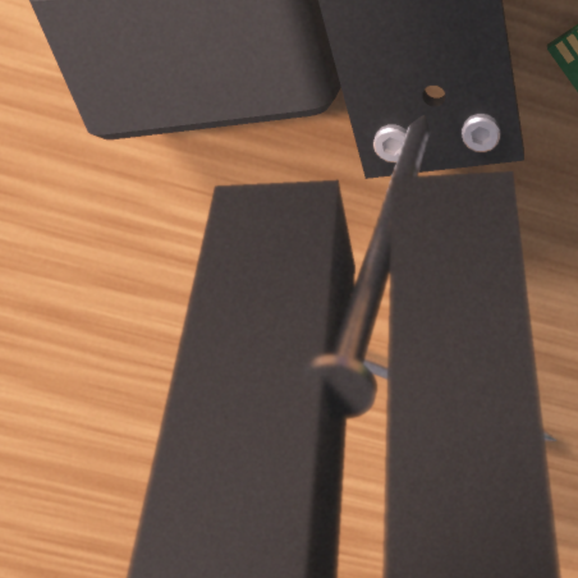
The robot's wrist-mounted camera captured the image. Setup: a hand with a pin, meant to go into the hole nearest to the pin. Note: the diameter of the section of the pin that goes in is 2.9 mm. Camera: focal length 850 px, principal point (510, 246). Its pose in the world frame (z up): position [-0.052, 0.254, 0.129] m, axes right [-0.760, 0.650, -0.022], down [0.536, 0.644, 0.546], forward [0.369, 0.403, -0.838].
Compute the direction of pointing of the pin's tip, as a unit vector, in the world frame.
[-0.05, 0.00, -1.00]

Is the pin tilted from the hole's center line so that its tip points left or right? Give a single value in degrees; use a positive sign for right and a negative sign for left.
1

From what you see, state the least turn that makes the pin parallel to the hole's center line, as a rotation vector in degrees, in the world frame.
[0, -3, 0]

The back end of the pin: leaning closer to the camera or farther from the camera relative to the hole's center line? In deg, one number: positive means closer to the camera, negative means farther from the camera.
-3

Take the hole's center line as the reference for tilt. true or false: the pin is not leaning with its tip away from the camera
true

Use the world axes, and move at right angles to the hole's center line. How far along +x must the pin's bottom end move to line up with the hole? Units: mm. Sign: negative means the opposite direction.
0

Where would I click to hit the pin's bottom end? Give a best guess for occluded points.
(423, 116)

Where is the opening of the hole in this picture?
(433, 96)

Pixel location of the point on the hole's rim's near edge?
(436, 85)

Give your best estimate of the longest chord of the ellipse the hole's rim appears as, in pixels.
23

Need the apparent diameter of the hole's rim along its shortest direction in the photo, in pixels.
21

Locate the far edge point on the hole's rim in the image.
(431, 106)

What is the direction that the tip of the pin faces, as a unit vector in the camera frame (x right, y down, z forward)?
[0.06, -0.58, 0.82]

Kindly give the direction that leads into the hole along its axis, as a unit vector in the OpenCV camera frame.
[0.02, -0.55, 0.84]

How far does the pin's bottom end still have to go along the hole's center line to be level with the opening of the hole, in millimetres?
7 mm

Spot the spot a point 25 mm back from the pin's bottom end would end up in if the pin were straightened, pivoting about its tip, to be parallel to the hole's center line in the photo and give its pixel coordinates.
(399, 212)

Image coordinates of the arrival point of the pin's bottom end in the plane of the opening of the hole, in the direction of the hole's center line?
(429, 95)

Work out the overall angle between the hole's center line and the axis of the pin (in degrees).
3
